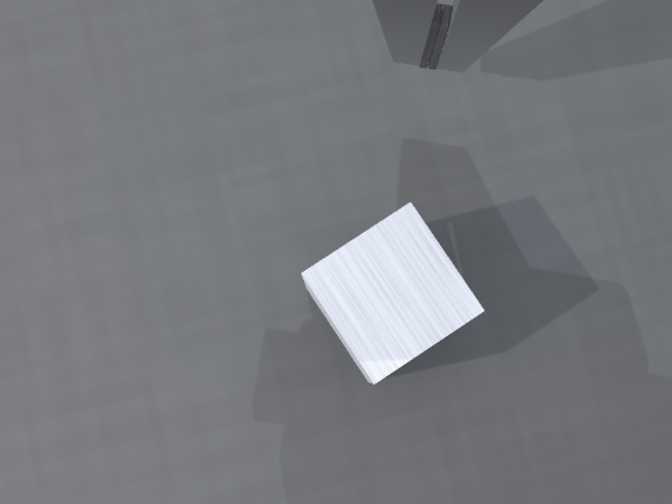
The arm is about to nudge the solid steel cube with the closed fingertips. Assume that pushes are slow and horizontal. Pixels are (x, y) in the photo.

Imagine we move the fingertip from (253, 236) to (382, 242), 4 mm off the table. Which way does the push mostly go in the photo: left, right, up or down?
right

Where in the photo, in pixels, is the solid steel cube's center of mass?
(387, 299)

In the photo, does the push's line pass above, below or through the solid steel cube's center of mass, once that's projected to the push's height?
Above it

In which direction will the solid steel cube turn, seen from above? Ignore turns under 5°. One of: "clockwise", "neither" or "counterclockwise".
clockwise
